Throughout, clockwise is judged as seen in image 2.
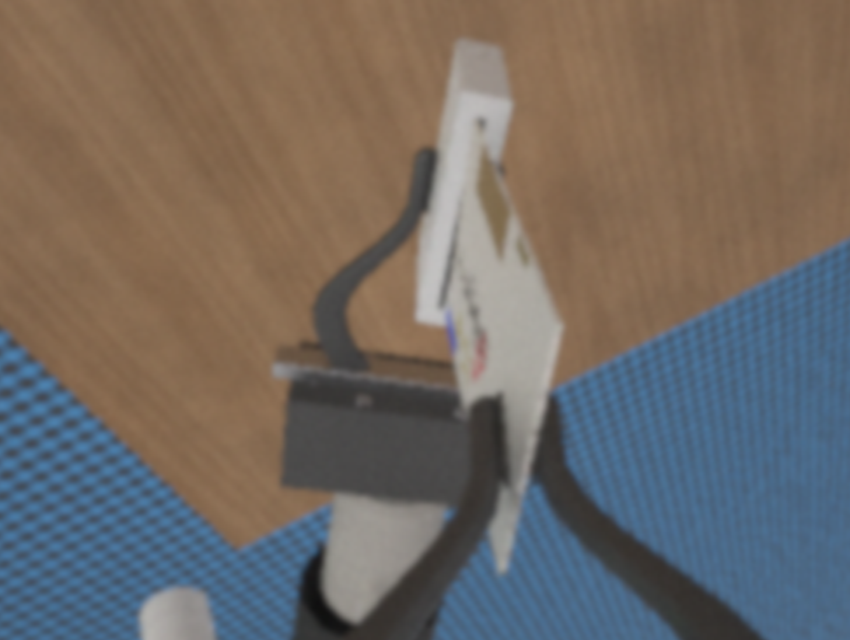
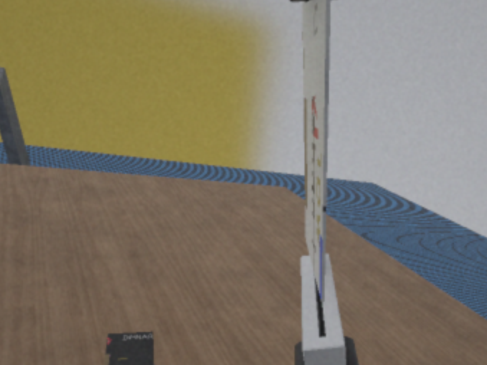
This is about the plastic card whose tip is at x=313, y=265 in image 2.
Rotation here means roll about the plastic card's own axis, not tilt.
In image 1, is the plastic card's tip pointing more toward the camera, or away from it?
away

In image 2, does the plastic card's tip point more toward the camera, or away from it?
away

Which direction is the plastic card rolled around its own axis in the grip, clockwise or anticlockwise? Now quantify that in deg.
14° clockwise
